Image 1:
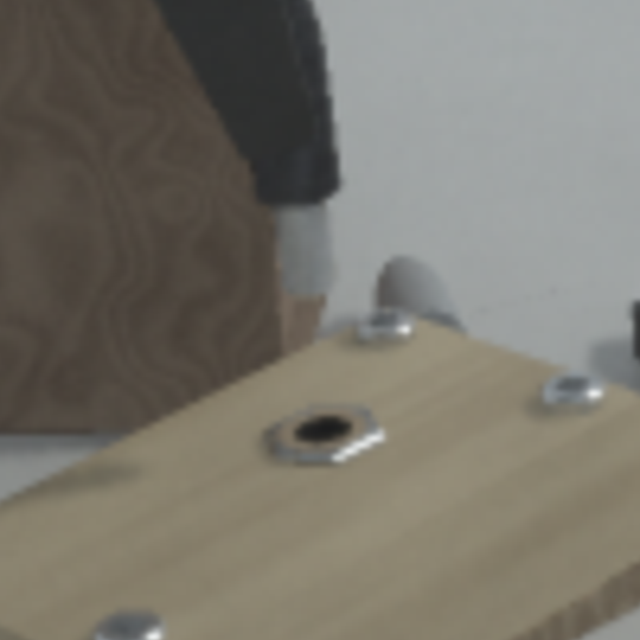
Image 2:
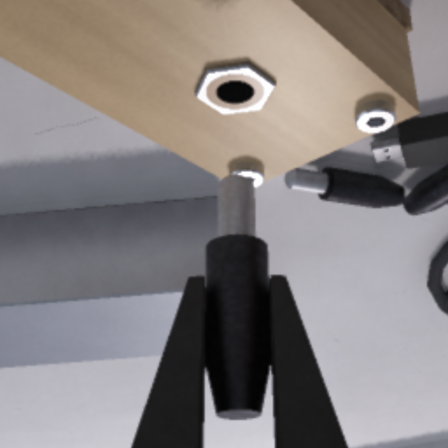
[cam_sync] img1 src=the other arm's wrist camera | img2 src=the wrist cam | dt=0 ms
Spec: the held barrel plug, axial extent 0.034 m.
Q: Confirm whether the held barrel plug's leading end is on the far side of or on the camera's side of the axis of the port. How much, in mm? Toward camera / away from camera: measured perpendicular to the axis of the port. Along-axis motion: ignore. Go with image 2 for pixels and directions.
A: far side, 1 mm
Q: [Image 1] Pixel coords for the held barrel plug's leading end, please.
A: (311,290)
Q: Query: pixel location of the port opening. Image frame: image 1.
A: (323,430)
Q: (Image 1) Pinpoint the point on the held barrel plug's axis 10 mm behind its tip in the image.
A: (299,199)
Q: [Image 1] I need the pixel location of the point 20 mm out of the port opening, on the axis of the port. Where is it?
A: (299,253)
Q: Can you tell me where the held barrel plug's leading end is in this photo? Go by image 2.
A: (236,180)
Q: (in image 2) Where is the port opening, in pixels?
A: (235,92)
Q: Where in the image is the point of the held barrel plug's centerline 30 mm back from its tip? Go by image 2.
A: (238,382)
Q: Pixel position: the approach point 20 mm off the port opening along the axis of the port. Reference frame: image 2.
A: (236,203)
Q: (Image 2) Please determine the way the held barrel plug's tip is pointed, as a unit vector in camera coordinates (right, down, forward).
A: [-0.01, -0.88, 0.48]
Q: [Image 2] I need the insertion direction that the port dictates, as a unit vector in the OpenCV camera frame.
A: [-0.01, -0.88, 0.48]
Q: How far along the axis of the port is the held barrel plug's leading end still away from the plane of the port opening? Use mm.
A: 16 mm
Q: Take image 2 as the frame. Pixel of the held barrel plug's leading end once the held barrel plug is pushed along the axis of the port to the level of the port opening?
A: (235,94)
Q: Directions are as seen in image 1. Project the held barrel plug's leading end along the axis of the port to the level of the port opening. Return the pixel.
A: (329,429)
